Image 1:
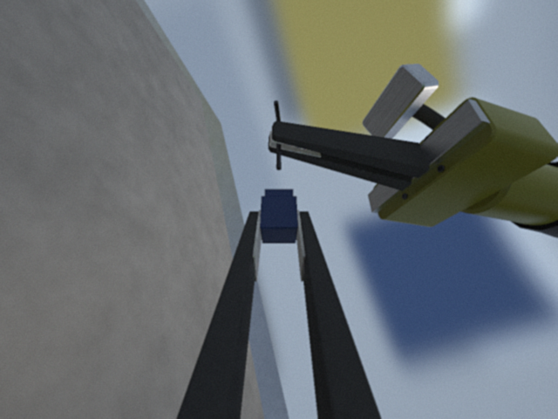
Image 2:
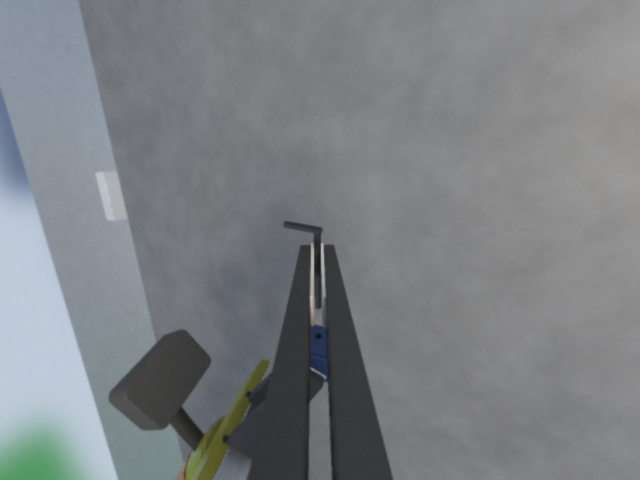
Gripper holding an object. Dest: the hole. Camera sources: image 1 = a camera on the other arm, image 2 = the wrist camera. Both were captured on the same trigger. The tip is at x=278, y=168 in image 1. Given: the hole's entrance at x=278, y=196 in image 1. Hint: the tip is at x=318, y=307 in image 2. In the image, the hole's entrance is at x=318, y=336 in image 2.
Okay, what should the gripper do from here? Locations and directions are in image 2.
Twist the object 7° counterclockwise, as seen from its tail end. Then slide it straight in.
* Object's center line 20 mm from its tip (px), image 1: x=278, y=144
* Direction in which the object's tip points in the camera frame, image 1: [0.00, 0.86, -0.52]
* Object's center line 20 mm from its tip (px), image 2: x=317, y=274
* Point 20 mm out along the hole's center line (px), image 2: x=318, y=307
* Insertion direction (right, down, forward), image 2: [0.01, 0.87, 0.50]
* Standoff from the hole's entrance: 19.9 mm
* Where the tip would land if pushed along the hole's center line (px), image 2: x=318, y=335
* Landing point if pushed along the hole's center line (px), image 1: x=278, y=196
